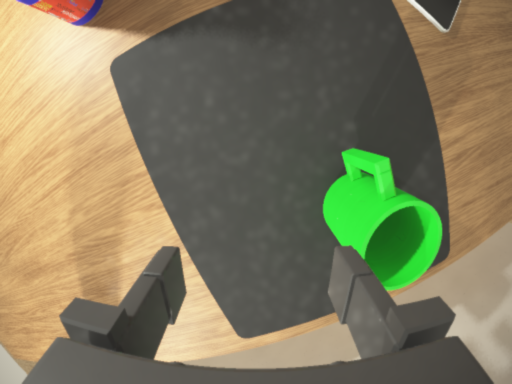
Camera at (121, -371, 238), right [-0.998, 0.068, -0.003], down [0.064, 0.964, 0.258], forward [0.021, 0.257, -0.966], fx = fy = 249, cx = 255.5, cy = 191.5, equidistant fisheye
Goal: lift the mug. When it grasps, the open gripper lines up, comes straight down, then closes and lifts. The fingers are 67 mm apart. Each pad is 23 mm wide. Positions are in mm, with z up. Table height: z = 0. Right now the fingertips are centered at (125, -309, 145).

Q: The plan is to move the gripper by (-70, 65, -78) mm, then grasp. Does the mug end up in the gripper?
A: No.

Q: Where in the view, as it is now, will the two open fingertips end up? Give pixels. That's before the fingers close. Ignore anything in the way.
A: (305, 280) and (376, 274)
